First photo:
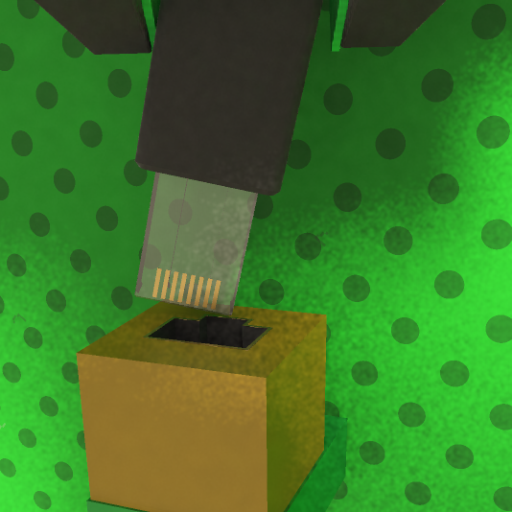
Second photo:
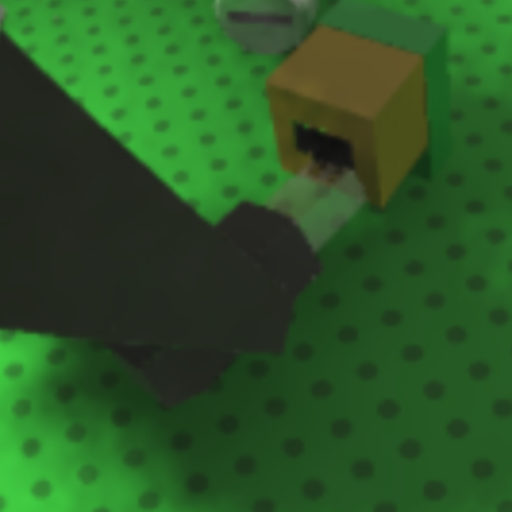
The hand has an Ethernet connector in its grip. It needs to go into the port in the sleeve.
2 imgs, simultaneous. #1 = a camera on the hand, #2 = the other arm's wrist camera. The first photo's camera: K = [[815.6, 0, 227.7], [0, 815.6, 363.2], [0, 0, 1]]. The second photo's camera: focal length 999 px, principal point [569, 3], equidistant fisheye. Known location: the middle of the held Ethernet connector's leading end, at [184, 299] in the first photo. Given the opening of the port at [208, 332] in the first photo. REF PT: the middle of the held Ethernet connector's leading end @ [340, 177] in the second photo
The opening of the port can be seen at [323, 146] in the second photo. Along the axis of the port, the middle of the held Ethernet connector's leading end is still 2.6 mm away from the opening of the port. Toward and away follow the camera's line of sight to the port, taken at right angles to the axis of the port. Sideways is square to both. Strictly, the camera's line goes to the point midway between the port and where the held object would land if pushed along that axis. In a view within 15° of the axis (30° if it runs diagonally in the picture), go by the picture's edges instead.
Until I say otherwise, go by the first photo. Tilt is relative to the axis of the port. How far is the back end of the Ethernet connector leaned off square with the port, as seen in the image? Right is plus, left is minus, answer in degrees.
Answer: 13°
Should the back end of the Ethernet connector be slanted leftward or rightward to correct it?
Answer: It should be slanted leftward.
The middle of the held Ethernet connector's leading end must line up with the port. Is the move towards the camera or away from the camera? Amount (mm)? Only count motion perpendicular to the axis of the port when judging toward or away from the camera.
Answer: towards, 5 mm
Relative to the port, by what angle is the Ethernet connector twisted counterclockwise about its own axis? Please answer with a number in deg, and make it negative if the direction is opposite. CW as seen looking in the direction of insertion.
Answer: 21
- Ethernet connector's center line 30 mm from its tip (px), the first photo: [235, 37]
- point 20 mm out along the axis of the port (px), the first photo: [201, 156]
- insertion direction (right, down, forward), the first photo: [0.03, 0.93, 0.36]
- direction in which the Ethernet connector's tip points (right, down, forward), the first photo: [-0.20, 0.92, 0.34]
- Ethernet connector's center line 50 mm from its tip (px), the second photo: [139, 373]
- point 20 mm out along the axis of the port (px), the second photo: [262, 220]
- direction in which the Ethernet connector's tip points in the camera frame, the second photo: [0.54, -0.55, 0.64]
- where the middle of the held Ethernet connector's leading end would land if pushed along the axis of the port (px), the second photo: [347, 168]
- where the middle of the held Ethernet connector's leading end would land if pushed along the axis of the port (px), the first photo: [185, 319]
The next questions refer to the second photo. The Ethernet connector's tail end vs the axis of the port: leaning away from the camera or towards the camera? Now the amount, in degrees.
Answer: away, 11°
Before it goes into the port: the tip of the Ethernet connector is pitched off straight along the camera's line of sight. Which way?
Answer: Toward the lens
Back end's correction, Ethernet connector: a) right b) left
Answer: a
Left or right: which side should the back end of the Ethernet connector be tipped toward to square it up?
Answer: Right
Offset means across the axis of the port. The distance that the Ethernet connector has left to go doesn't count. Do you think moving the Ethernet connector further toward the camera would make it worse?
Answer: No
